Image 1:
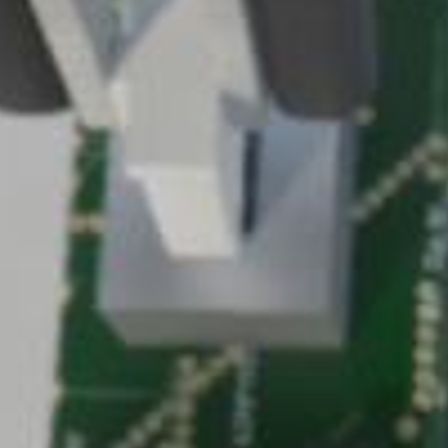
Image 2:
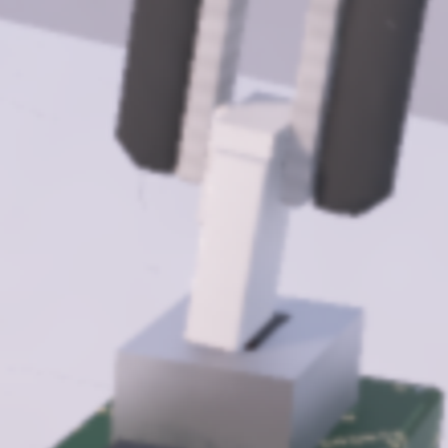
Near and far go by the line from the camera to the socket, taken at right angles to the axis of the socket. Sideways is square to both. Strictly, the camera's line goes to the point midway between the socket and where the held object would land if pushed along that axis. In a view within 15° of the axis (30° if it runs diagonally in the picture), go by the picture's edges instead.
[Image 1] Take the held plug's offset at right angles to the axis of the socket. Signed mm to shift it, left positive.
-2 mm
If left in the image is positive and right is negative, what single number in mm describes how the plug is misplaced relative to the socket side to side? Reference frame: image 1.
+2 mm
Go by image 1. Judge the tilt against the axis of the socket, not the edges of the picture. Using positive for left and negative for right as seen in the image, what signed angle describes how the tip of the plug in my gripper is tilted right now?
4°
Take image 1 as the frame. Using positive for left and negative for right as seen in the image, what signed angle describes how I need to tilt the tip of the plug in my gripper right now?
-4°
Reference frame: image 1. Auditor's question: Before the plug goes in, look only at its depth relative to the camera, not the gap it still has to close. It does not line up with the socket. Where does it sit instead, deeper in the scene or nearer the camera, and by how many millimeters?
Nearer the camera, 1 mm
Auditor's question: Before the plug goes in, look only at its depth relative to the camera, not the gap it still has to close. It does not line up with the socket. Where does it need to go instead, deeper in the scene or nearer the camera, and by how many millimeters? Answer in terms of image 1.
Deeper in the scene, 1 mm
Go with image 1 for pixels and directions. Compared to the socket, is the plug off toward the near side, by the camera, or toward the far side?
Toward the near side, 1 mm.
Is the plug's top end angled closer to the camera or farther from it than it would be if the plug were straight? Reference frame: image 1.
It's angled closer to the camera.
